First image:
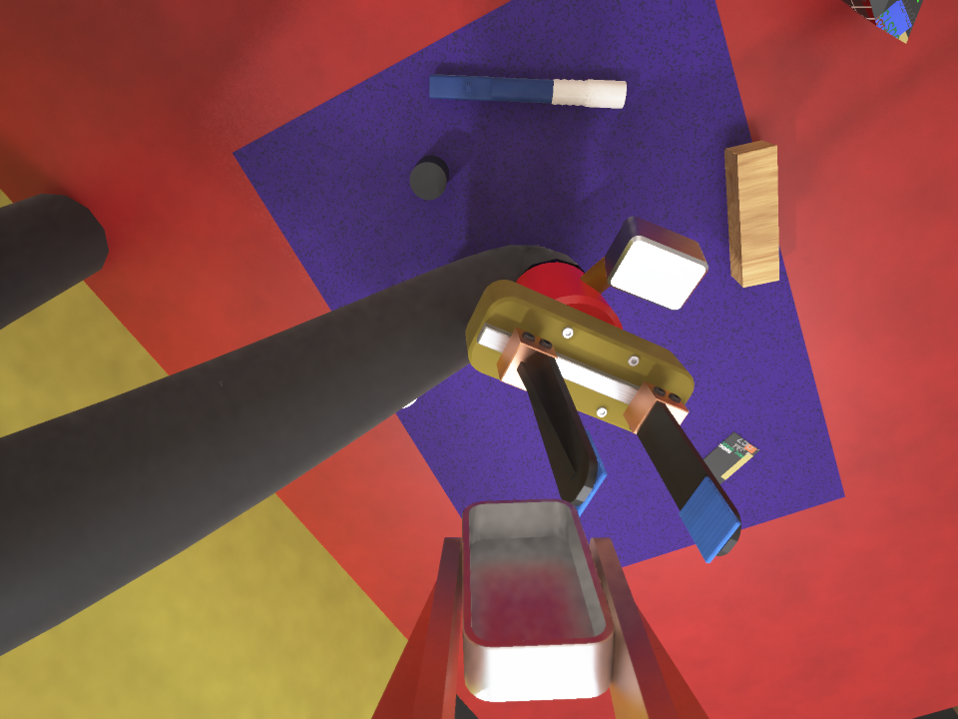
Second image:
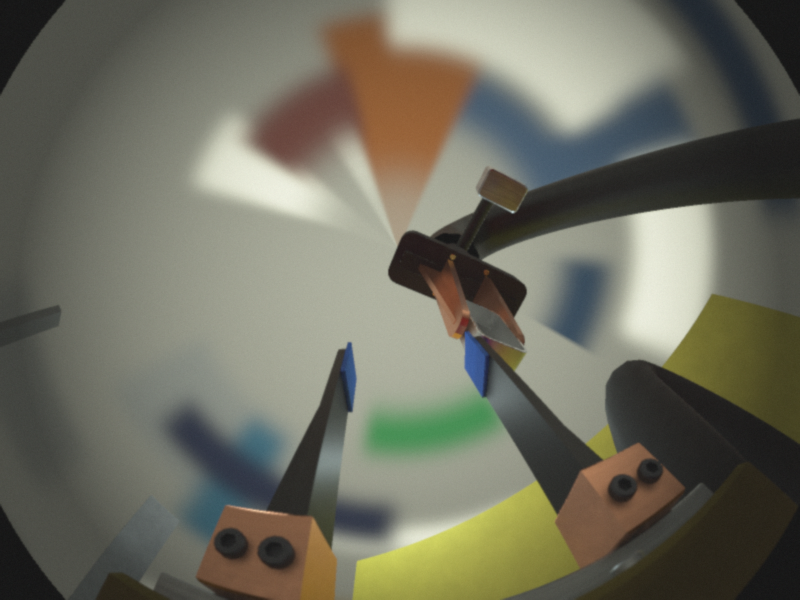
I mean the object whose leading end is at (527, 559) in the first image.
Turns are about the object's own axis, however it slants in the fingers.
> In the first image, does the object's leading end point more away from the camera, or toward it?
Toward

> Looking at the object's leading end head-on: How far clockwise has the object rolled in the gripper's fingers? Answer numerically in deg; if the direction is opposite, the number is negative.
-3

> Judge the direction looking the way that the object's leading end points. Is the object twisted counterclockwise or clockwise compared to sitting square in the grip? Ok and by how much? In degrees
Clockwise, 3 degrees

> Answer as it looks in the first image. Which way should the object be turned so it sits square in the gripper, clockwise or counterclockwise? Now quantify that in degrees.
Clockwise, 3 degrees
